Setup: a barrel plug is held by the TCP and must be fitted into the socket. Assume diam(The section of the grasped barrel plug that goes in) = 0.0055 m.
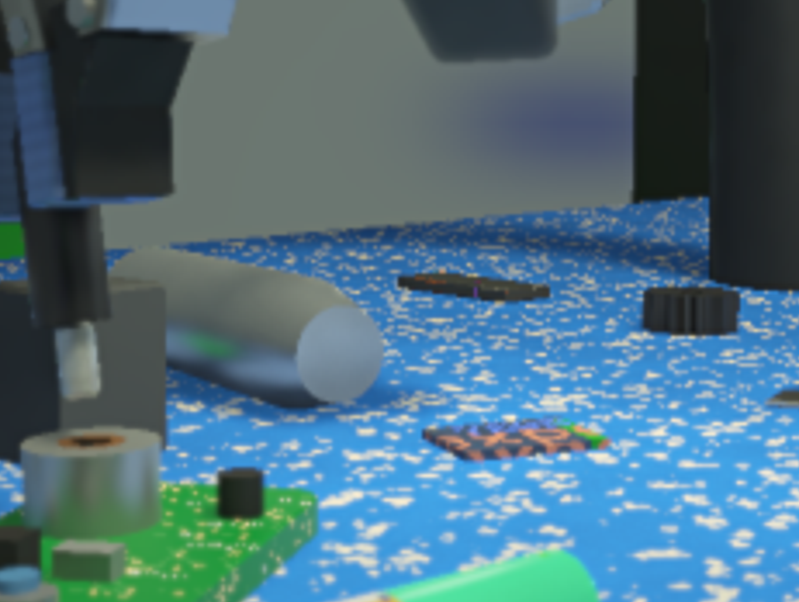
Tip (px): (81, 397)
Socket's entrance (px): (91, 441)
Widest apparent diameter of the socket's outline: 43 px
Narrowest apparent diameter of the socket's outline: 9 px
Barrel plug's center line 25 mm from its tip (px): (62, 228)
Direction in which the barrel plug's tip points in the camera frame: [0.12, 0.99, -0.02]
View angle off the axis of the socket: 78°
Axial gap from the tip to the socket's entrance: 6.7 mm
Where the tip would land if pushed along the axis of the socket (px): (82, 443)
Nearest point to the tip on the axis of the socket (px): (90, 396)

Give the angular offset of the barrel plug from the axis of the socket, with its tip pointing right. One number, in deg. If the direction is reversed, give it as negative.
5

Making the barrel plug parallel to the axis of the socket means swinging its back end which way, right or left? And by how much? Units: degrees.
Right, 5°

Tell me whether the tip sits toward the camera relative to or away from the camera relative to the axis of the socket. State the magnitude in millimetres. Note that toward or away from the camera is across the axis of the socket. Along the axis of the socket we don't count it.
Hard to tell from this view: probably between 6.0 mm toward and 4.0 mm away. A closer look or another angle would help.

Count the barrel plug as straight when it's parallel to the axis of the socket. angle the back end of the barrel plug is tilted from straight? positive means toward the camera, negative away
-9°

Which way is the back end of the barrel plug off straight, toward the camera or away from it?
Away from the camera, by 9°.
